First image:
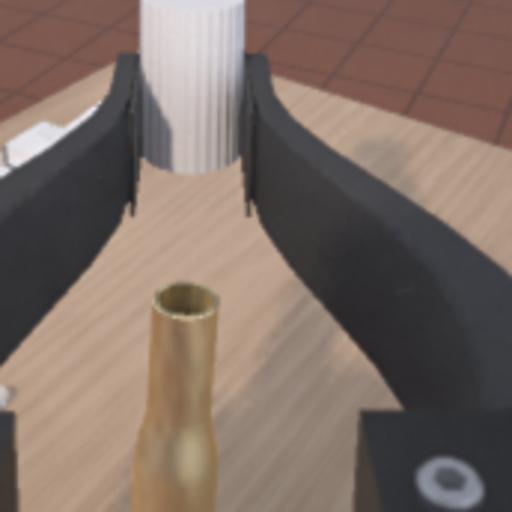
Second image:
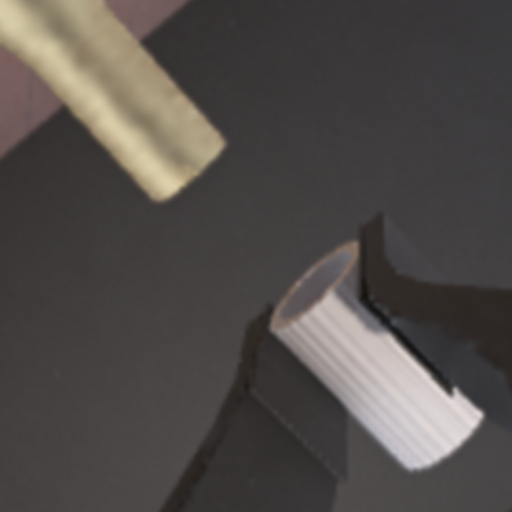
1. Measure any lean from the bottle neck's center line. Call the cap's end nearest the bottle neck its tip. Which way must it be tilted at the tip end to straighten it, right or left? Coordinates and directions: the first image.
left

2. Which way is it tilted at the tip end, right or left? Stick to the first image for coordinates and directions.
right

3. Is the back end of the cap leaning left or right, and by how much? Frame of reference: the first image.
Left, 3°

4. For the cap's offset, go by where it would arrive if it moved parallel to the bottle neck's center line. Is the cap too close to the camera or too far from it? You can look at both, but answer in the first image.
Too far

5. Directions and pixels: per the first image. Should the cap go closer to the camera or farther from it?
Closer
